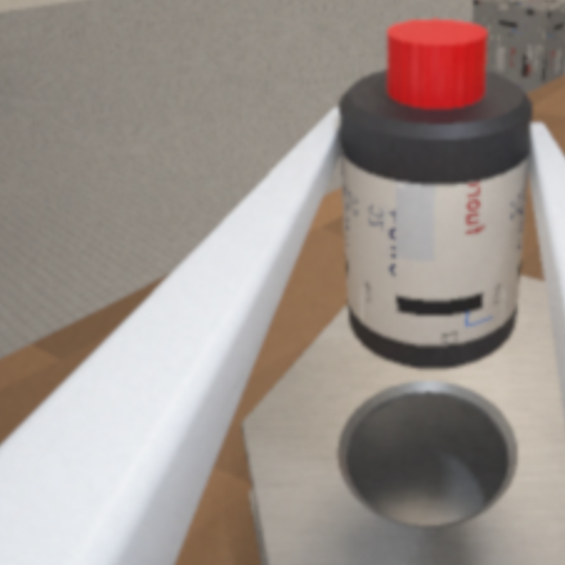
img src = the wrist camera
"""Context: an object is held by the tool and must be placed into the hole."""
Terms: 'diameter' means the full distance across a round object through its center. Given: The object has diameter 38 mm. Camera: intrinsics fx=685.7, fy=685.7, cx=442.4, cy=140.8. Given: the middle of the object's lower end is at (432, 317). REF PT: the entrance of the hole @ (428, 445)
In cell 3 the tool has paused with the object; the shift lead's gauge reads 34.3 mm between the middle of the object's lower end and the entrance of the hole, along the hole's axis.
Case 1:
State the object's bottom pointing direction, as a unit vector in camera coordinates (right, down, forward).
[-0.02, 0.92, 0.40]
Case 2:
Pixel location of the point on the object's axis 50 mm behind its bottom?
(435, 112)
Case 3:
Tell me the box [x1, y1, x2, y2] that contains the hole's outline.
[346, 386, 509, 518]
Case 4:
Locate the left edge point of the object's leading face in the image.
(358, 316)
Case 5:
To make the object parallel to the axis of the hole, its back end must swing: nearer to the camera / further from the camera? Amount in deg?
0°
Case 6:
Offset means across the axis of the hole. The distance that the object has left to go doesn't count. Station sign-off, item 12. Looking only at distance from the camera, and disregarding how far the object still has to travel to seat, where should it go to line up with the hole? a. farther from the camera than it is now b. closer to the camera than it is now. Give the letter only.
b
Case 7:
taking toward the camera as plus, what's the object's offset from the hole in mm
-4.8 mm
